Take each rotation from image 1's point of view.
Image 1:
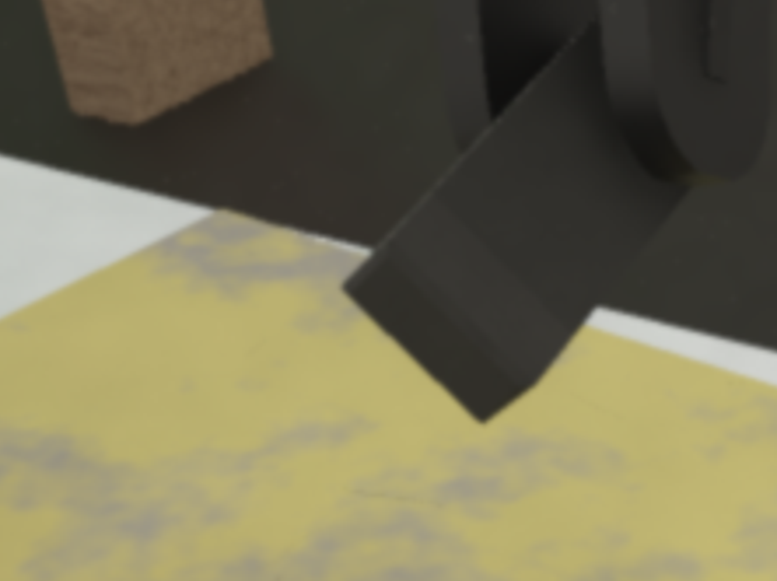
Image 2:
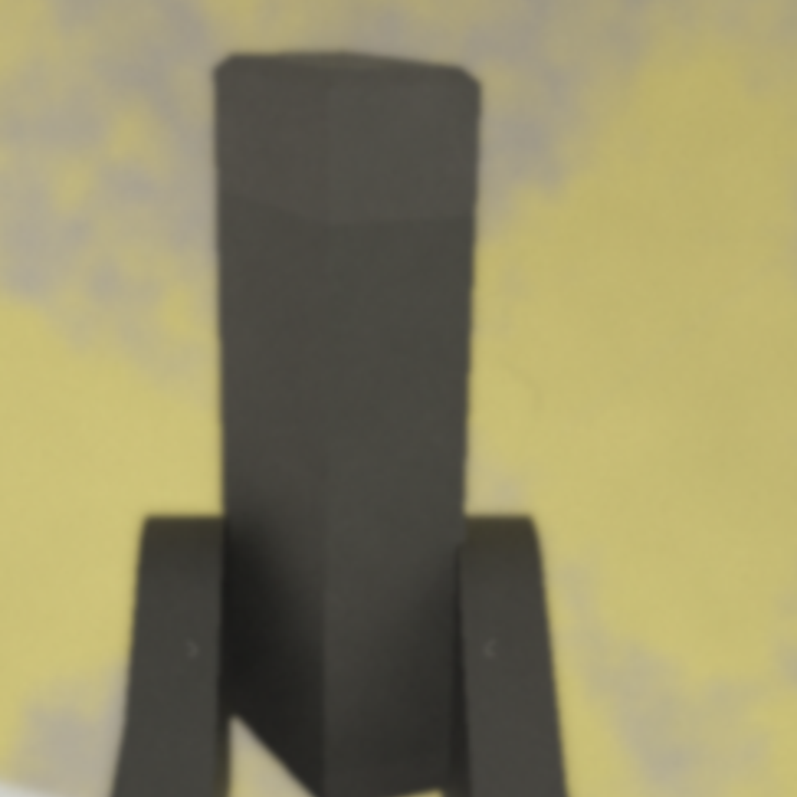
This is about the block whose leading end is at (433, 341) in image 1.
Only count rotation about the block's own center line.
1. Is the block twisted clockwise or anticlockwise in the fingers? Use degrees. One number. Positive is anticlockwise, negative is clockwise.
24
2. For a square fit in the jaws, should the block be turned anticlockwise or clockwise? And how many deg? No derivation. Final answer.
Clockwise, 24°
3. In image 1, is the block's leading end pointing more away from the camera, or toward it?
Toward
